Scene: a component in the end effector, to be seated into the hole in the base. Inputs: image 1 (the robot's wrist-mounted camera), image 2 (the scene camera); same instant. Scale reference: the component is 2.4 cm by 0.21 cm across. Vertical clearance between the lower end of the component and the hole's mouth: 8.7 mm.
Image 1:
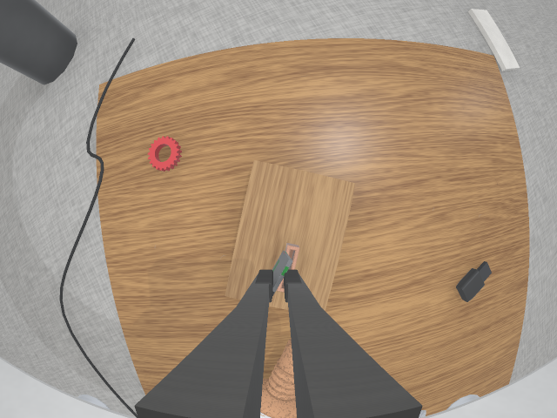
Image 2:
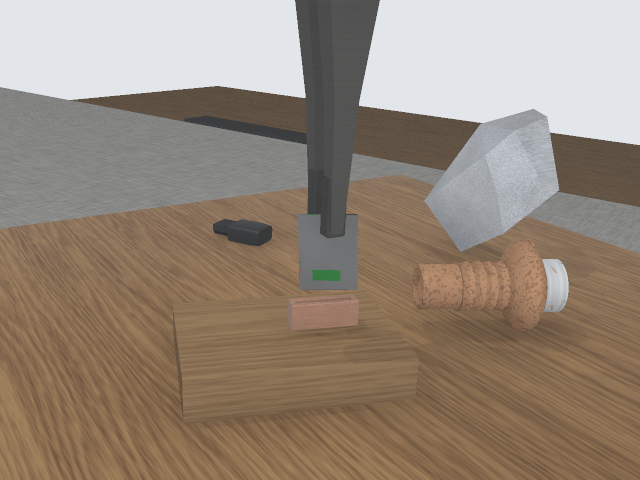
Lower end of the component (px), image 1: (274, 269)
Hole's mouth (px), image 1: (288, 269)
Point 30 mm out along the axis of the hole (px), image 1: (290, 283)
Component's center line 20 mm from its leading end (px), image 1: (276, 277)
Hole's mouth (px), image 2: (323, 299)
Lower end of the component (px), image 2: (328, 289)
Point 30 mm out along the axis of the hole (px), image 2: (326, 233)
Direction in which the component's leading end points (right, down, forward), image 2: [0.01, 0.96, 0.28]
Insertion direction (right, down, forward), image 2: [-0.04, 0.94, 0.33]
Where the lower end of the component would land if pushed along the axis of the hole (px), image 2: (327, 308)
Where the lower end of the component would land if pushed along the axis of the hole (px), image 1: (274, 265)
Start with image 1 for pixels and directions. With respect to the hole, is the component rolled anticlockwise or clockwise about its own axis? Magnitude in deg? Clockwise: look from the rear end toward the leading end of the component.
Clockwise, 17 deg
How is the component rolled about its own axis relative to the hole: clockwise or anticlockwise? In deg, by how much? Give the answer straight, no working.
Clockwise, 17 deg
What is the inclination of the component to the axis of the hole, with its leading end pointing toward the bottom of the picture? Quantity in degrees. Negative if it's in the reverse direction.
1
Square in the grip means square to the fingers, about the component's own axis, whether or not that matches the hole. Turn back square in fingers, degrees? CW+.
-29°
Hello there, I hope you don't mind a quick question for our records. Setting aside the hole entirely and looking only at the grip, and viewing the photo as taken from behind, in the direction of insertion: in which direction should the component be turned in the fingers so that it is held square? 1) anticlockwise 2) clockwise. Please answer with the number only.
1
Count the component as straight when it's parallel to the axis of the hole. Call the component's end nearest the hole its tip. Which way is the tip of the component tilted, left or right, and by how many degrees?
Left, 4 degrees
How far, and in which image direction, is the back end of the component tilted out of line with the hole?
4° to the right
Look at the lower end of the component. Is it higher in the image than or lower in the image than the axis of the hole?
Higher
